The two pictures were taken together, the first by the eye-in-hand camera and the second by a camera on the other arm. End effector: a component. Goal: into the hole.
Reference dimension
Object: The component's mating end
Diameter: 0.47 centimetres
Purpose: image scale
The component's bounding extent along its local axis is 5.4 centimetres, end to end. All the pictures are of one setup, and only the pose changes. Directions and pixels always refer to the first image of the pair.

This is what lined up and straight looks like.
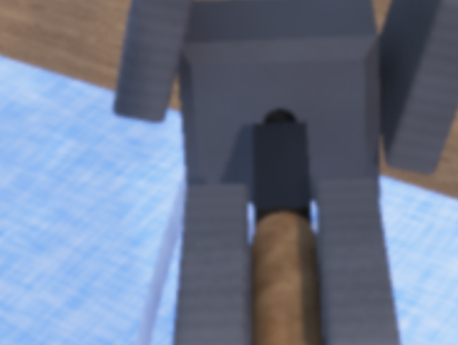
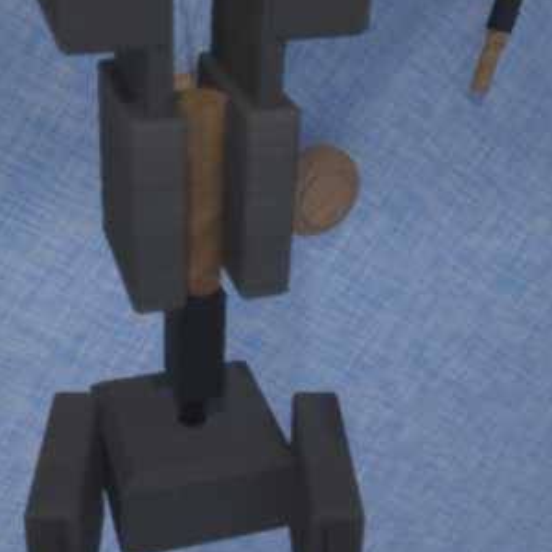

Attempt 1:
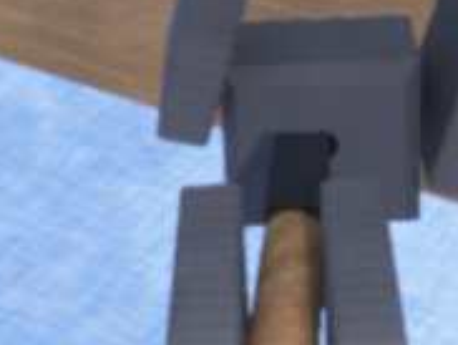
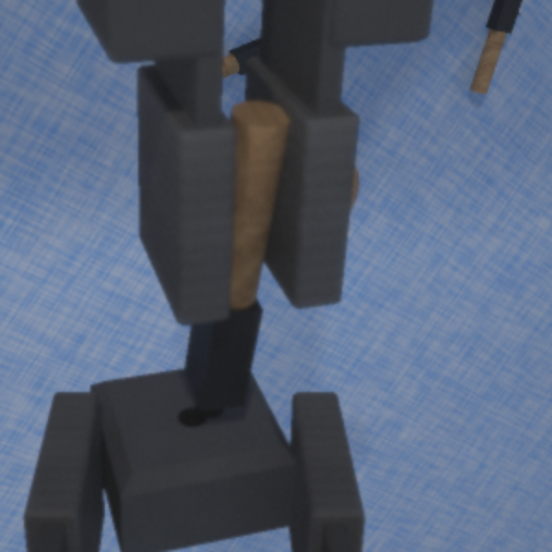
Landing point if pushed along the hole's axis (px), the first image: (304, 136)

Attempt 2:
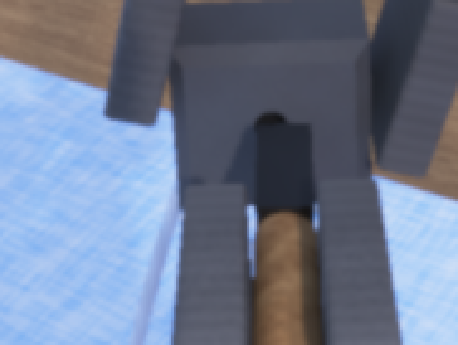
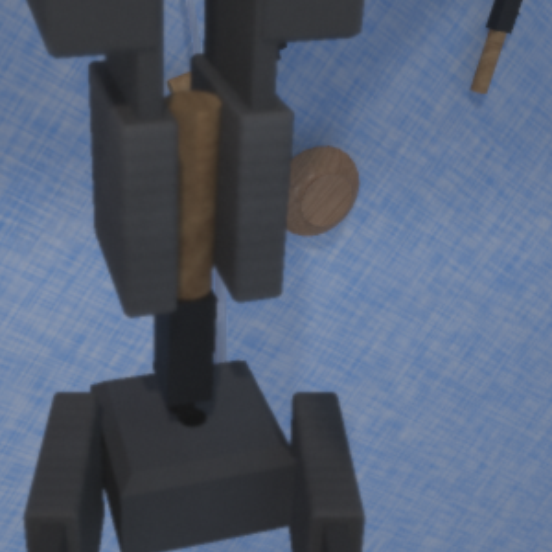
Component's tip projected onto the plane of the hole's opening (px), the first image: (284, 125)

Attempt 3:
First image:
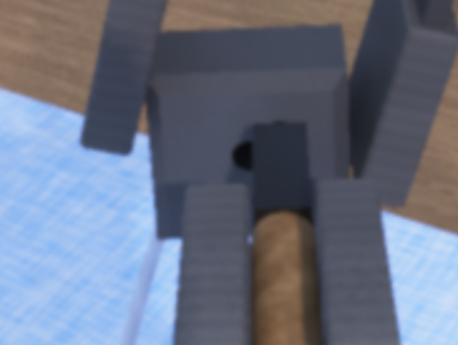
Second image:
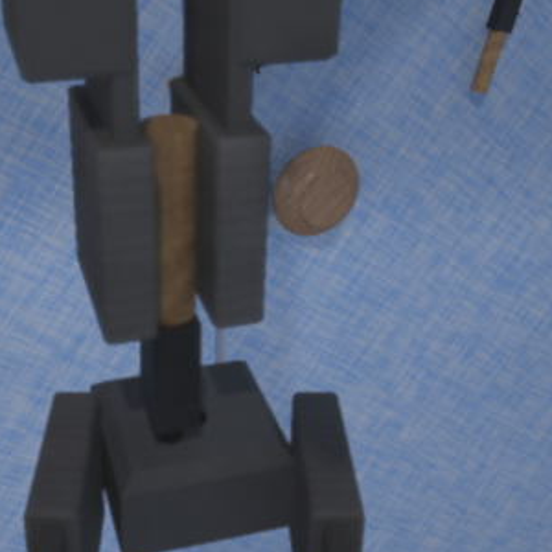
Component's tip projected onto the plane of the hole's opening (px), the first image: (280, 133)

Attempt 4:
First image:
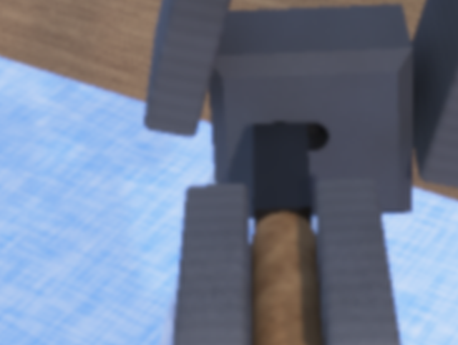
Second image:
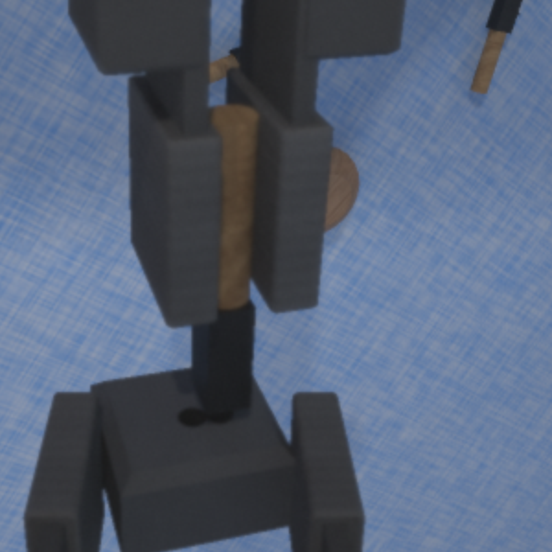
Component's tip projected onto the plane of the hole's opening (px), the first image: (280, 133)

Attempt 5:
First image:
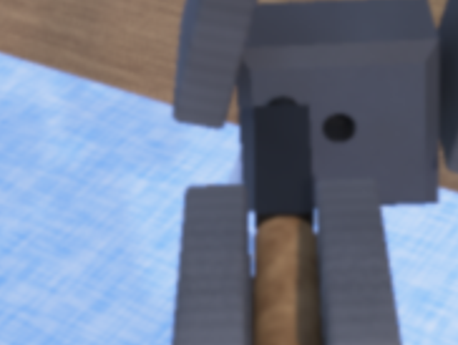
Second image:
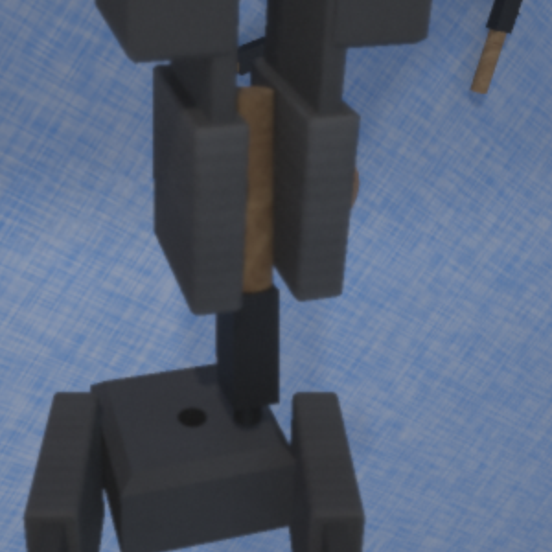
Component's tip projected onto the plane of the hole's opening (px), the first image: (282, 99)
